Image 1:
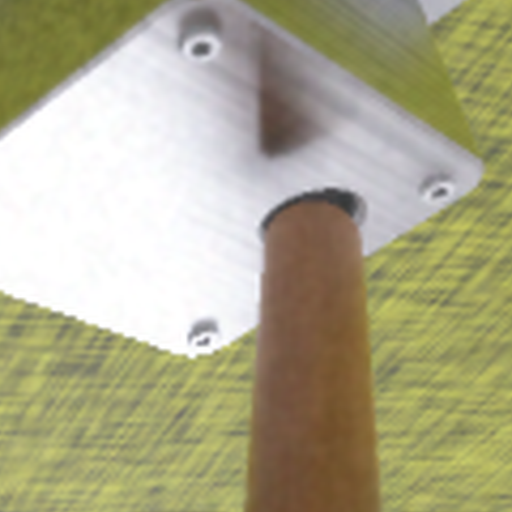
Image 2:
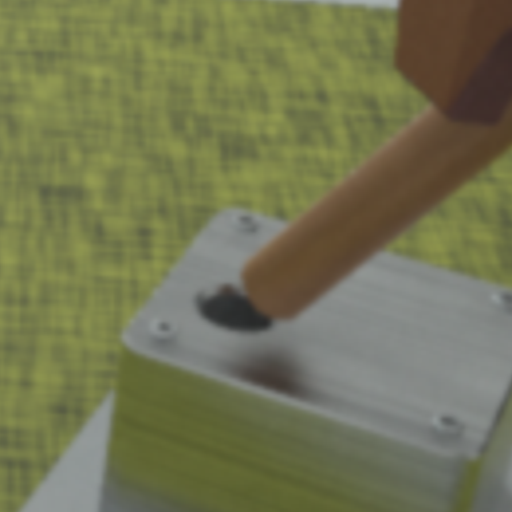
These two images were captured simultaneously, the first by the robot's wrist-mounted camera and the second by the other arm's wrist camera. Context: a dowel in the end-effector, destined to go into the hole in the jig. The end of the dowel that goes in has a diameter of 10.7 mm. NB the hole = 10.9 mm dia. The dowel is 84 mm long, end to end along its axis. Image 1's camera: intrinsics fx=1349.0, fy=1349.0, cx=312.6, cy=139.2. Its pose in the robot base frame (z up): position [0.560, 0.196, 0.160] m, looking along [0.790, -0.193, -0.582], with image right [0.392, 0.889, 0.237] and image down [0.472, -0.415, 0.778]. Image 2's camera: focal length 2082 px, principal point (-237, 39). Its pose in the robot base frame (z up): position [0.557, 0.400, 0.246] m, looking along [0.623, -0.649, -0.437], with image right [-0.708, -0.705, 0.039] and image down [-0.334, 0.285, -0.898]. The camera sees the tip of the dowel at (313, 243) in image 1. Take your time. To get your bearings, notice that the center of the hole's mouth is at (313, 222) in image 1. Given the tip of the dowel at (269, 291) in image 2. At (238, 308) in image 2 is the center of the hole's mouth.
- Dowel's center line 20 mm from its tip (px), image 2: (353, 221)
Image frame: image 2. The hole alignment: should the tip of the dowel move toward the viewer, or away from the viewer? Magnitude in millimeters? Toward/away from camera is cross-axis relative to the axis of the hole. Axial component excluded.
2.8 mm away
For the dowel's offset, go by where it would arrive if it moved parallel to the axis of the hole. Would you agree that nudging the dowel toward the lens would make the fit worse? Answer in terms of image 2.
Yes
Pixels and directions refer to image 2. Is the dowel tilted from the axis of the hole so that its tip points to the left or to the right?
Left
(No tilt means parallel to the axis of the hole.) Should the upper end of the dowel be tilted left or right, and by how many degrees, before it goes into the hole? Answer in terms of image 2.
Left, 28 degrees
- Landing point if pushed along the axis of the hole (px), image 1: (301, 202)
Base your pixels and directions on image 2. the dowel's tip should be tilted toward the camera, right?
yes
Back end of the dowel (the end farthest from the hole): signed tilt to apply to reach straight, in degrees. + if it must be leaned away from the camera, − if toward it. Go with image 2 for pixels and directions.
18°
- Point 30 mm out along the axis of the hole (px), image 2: (267, 128)
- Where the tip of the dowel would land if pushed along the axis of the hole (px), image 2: (263, 323)
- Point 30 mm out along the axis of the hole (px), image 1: (384, 465)
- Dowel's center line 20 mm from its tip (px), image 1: (313, 339)
